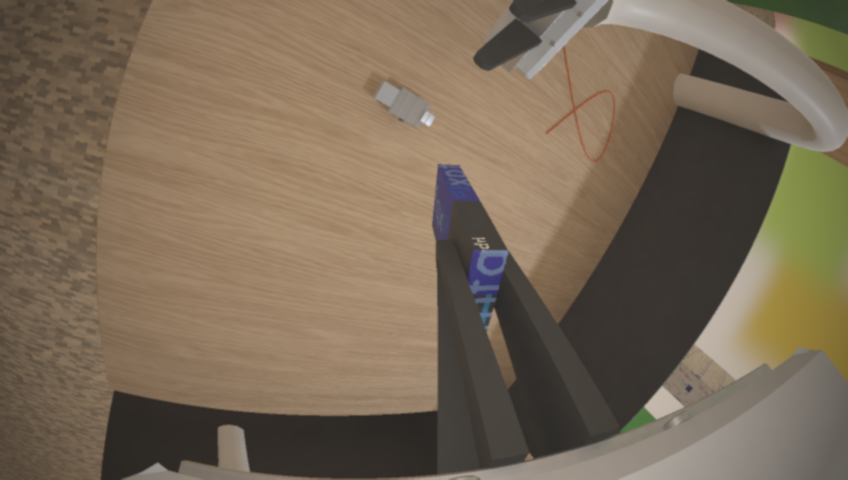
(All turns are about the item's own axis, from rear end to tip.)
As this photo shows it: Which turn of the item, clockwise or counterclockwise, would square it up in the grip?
Counterclockwise
